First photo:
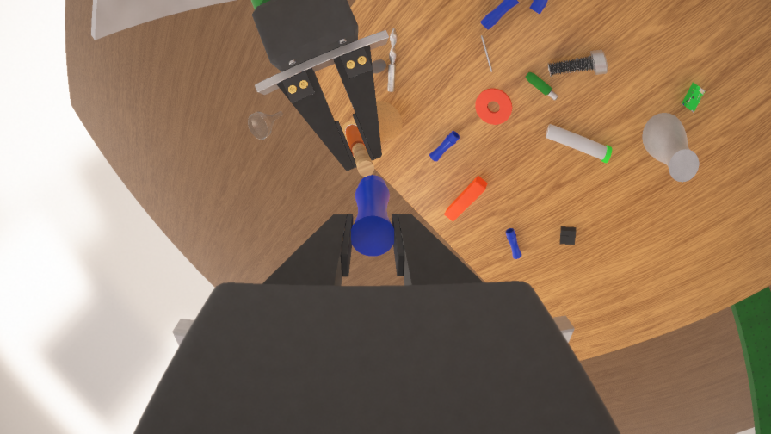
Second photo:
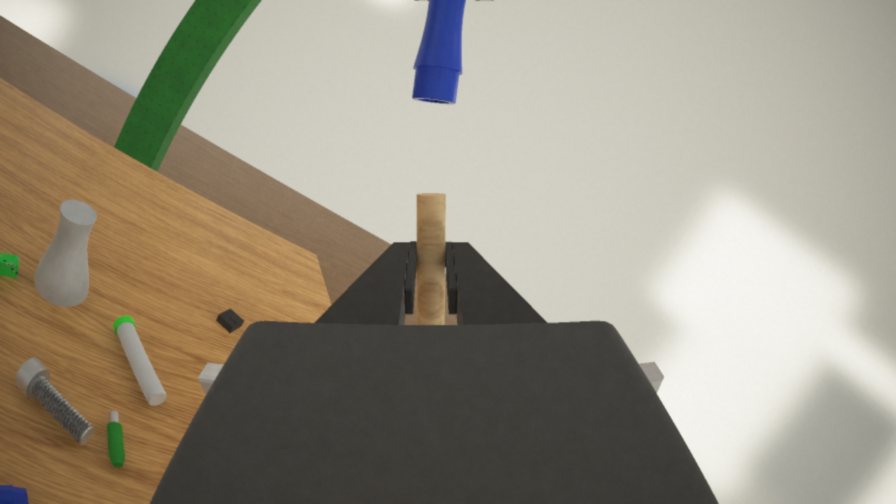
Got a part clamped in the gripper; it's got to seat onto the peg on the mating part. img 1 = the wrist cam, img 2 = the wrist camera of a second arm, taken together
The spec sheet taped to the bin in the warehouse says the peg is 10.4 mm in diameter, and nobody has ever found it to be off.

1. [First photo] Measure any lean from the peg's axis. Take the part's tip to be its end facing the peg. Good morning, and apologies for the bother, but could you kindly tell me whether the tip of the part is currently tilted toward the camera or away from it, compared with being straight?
Away
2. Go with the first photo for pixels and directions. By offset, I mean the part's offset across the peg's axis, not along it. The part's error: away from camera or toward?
Away from the camera.
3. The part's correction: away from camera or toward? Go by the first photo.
Toward the camera.
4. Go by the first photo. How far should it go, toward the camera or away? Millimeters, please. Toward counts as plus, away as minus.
+1.6 mm
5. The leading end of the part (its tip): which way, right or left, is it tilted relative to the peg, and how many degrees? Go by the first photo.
Right, 6.4°
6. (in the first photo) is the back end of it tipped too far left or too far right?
left
